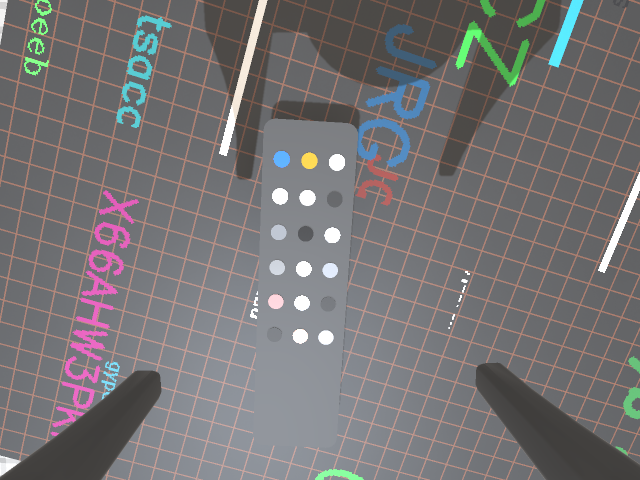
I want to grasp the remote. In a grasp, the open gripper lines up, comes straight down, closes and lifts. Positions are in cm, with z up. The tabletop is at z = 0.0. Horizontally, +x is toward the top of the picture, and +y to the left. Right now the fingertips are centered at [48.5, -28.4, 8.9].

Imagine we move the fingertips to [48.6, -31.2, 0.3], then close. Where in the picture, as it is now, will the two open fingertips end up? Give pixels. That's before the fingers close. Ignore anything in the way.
[291, 288] and [457, 284]

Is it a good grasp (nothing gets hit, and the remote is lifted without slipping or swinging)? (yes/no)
no

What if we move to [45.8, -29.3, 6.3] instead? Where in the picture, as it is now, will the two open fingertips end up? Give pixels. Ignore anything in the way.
[227, 414] and [466, 409]

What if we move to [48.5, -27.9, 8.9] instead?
[143, 383] and [458, 376]
